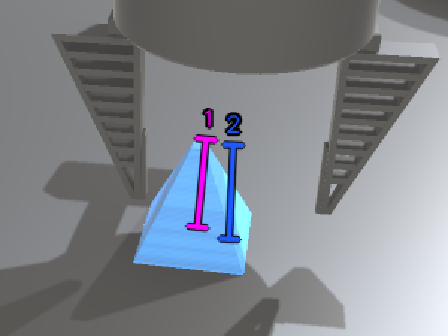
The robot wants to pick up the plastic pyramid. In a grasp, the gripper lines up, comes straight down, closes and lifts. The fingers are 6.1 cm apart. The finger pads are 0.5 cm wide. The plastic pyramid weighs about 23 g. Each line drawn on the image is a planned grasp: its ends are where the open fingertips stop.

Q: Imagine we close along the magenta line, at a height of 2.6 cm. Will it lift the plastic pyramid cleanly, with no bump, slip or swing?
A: Yes.
